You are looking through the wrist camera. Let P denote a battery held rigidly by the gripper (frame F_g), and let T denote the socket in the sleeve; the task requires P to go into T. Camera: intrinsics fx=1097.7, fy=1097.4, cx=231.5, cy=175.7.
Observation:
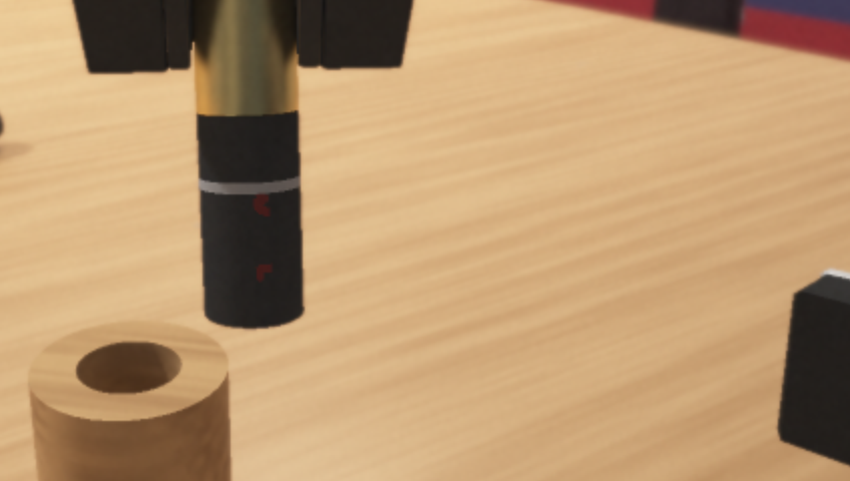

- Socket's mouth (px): (129, 366)
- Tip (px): (254, 315)
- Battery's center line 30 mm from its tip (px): (244, 27)
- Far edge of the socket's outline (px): (130, 341)
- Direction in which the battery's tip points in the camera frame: [0.04, 0.99, 0.16]
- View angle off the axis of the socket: 61°
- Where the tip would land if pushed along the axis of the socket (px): (255, 390)
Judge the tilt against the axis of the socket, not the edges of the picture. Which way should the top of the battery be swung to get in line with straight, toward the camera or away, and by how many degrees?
Toward the camera, 11°
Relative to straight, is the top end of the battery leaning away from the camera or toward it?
It leans 11 degrees away from the camera.
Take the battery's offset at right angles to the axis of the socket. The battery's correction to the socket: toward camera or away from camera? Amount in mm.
Away from camera, 6.5 mm.
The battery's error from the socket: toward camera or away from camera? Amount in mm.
Toward camera, 6.5 mm.
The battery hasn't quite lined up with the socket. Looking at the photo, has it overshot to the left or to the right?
It has overshot to the right.
